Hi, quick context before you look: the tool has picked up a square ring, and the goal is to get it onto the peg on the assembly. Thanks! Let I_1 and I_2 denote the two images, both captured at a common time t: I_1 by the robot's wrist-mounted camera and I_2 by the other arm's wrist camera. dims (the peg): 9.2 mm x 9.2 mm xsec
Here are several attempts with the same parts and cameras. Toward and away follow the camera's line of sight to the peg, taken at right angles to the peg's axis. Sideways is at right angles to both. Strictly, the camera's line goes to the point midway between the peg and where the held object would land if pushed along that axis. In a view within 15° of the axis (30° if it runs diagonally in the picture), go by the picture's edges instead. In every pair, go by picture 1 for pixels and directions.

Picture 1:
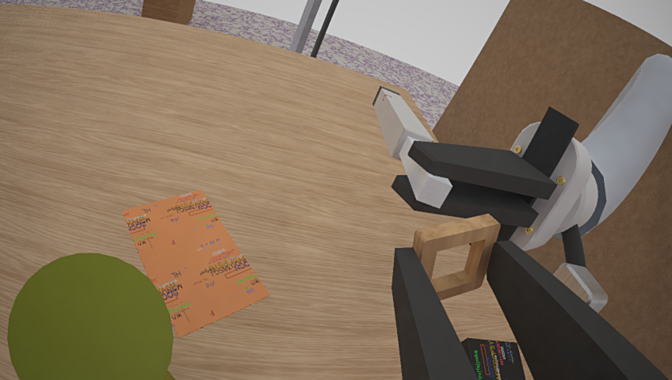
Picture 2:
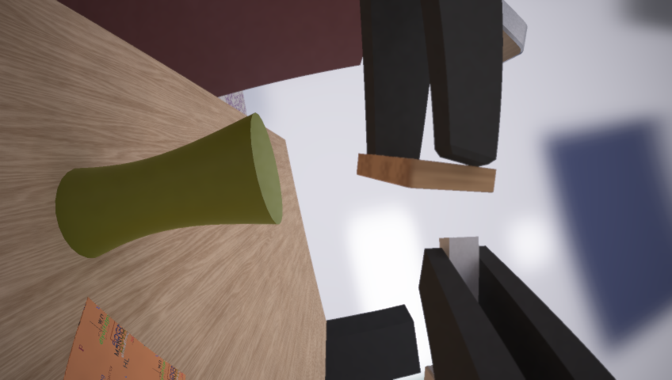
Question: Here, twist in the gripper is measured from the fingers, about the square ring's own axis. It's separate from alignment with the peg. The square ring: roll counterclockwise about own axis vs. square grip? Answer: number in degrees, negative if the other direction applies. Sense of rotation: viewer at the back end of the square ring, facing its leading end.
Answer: 0
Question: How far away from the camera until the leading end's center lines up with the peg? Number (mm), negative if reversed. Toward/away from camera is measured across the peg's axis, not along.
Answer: -14.9
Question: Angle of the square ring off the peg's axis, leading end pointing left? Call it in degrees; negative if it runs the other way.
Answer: 14
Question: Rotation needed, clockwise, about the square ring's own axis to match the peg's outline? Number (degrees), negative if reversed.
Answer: 22
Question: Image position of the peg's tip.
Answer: [434, 193]
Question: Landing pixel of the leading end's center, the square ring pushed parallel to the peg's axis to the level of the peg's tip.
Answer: [437, 230]
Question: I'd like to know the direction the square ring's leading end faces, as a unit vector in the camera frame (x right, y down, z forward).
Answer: [-0.25, -0.46, 0.85]

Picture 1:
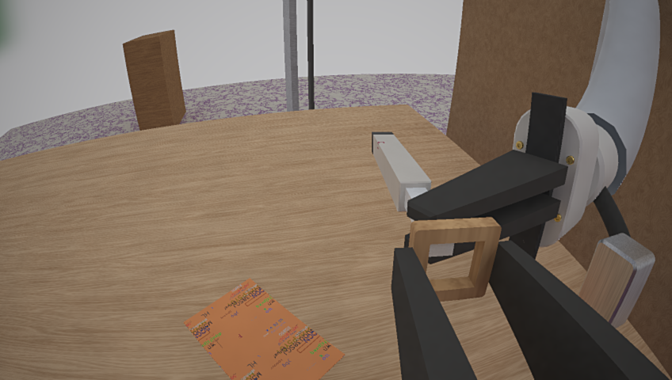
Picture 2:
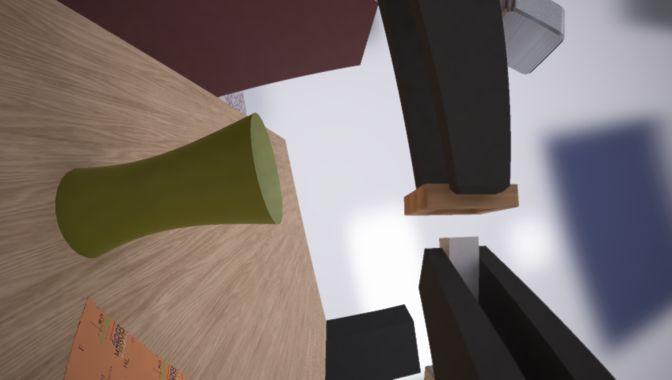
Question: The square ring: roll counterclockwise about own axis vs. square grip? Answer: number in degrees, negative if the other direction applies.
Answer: 0
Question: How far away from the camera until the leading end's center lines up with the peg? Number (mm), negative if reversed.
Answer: 0.0
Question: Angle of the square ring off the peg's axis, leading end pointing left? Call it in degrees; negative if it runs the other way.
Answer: 0
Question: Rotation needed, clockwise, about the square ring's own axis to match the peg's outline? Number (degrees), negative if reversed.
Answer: 0
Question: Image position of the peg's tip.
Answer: [441, 244]
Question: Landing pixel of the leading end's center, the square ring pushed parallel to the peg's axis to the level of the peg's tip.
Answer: [441, 244]
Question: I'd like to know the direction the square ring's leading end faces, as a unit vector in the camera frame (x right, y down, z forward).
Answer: [-0.01, -0.37, 0.93]

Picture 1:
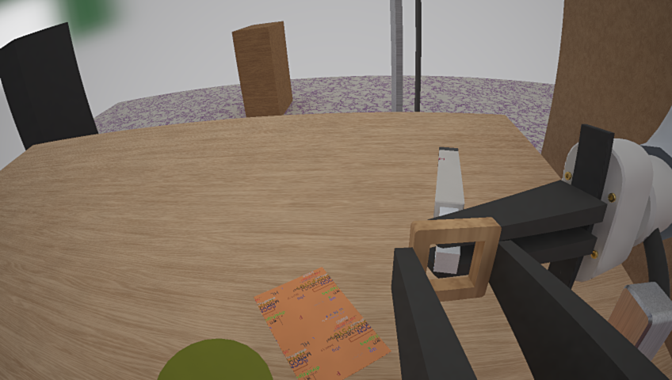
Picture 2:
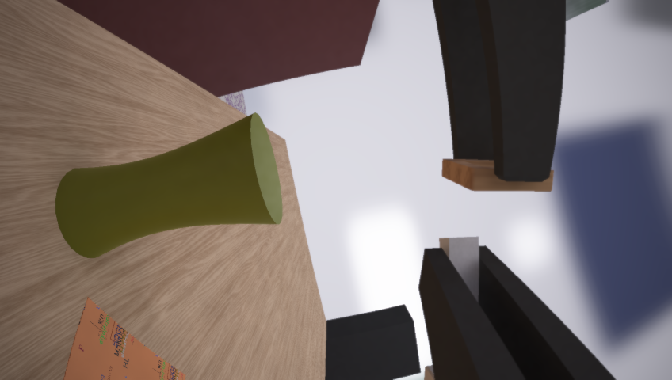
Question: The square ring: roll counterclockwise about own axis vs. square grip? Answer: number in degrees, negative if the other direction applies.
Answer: 0
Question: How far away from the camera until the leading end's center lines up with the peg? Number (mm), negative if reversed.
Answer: 13.5
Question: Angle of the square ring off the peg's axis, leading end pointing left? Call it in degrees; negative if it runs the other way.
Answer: 19
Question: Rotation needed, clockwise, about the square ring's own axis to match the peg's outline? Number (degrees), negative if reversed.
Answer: -1
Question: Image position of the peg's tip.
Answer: [446, 263]
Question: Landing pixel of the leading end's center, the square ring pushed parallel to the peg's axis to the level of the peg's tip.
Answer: [449, 232]
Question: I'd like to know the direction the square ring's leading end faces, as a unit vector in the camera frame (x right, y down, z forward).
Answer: [-0.01, -0.37, 0.93]

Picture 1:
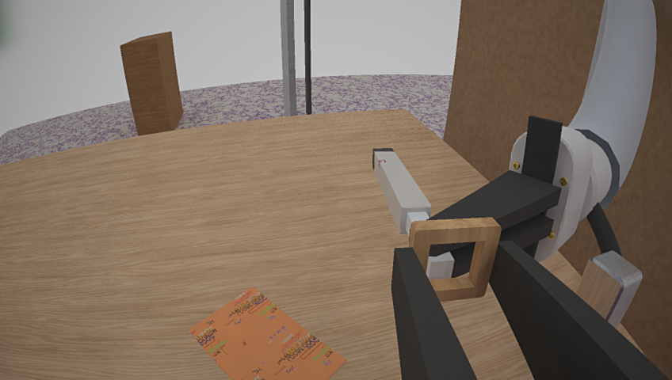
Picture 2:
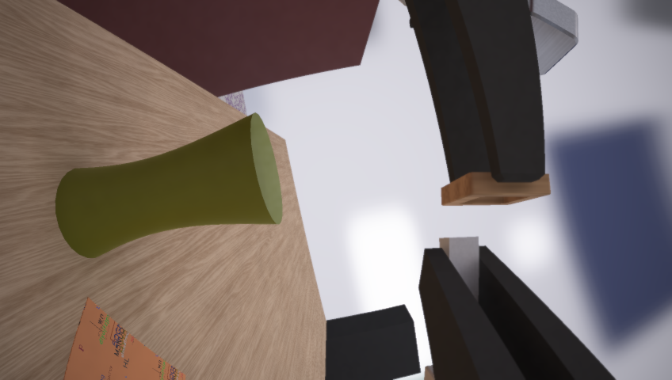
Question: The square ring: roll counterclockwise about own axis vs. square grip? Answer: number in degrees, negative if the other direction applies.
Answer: 0
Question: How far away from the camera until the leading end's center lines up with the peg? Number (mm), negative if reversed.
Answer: 13.6
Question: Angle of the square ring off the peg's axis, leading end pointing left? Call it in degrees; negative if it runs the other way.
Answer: 0
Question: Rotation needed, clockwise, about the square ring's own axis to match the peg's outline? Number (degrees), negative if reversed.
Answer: 0
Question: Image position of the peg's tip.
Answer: [441, 271]
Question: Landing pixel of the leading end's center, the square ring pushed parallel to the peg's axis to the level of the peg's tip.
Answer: [438, 239]
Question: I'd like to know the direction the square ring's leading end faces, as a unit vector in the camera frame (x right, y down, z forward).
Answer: [-0.01, -0.37, 0.93]

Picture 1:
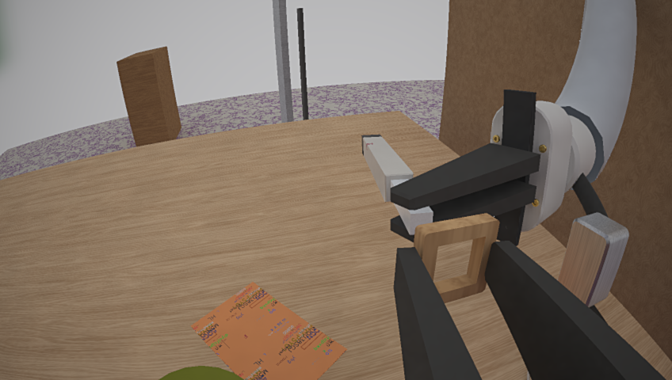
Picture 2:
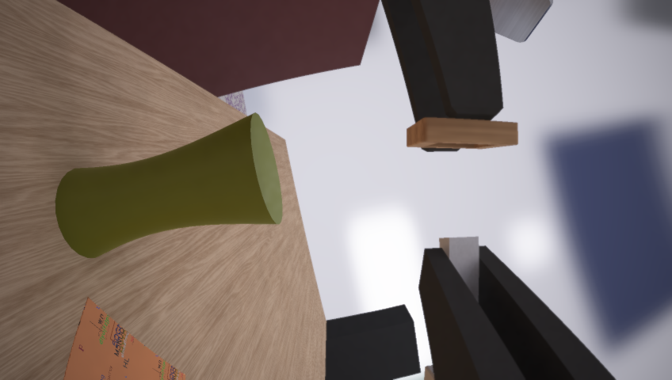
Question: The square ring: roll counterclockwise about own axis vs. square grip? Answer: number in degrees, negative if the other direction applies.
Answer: 0
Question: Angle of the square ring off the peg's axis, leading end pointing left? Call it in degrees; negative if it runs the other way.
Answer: 11
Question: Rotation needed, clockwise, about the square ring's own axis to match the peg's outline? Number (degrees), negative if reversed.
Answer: -2
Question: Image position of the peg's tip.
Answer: [421, 223]
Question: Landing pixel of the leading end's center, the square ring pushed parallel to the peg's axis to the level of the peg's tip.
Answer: [426, 221]
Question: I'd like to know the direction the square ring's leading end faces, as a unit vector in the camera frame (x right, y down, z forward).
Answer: [-0.25, -0.32, 0.91]

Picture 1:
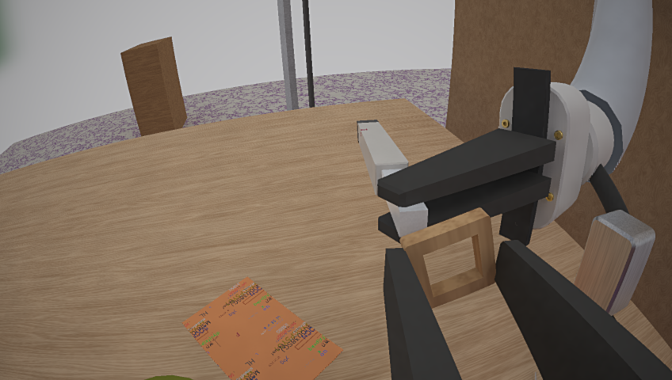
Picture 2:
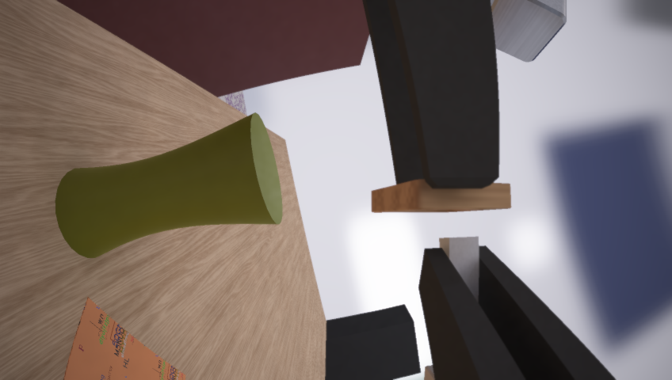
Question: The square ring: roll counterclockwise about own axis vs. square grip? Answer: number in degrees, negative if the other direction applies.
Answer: 18
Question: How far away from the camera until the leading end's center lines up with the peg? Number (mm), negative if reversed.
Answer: -13.3
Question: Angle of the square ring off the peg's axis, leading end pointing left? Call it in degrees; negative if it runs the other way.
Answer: 3
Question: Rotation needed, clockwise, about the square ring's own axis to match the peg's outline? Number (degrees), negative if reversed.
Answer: 16
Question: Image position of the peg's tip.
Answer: [413, 223]
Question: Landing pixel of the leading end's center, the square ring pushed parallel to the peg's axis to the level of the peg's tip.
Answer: [442, 245]
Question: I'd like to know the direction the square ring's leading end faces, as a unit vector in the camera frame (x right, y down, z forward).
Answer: [-0.06, -0.37, 0.93]
